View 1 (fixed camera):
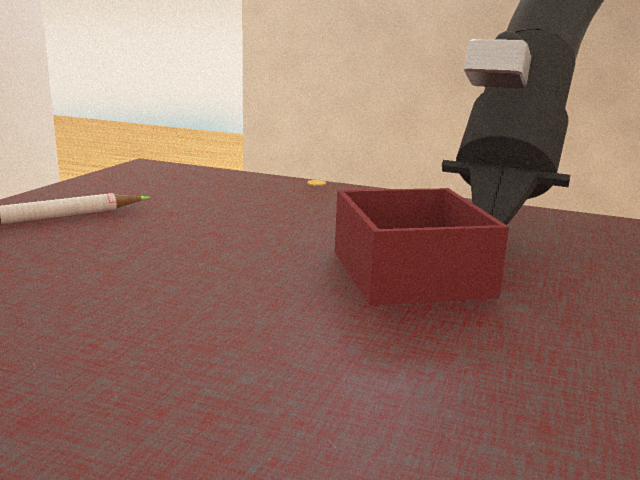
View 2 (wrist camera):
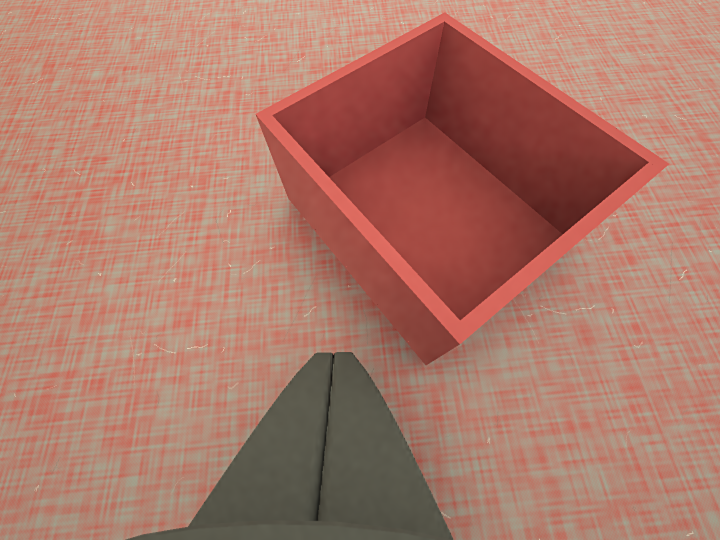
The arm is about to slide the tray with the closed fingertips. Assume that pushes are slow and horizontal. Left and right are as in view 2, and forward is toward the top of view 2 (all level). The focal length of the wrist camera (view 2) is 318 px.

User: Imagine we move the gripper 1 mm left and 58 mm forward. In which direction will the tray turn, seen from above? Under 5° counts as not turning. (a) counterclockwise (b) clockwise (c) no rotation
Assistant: b
